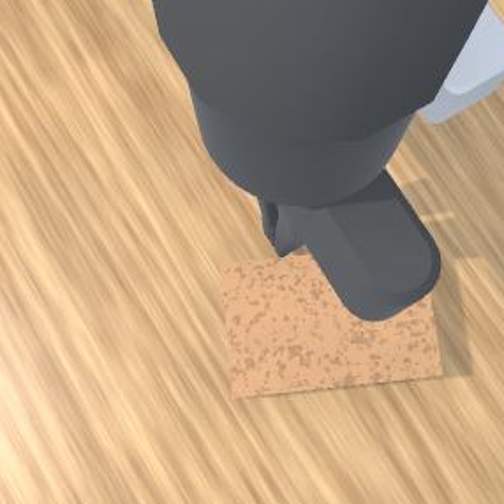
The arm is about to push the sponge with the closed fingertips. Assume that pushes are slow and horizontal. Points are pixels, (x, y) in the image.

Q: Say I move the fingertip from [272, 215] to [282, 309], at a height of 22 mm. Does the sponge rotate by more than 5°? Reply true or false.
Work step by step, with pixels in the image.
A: In the image, it goes mostly down.
The center of mass is at [327, 321].
The push's line passes left of the center of mass.
Pushing down, left of the center of mass, turns it counterclockwise.
Answer: true
